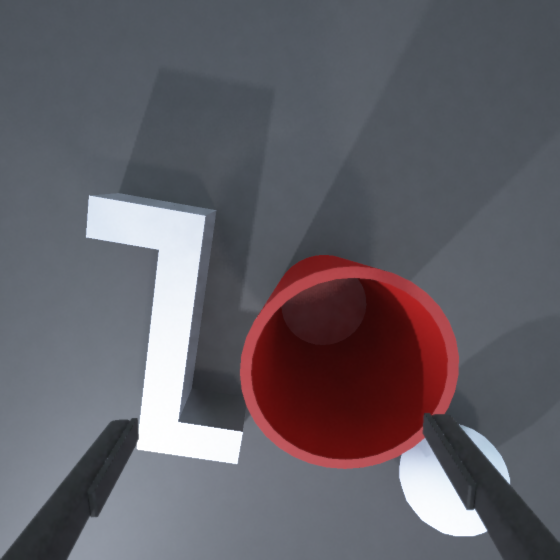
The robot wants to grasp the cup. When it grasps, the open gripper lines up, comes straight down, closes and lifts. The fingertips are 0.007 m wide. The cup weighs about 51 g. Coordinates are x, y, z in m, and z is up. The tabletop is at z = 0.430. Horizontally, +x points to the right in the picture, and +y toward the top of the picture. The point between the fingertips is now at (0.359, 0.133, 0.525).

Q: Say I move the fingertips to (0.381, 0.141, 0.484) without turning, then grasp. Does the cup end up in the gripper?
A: Yes.

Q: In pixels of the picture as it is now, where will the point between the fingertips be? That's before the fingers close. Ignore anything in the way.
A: (337, 342)
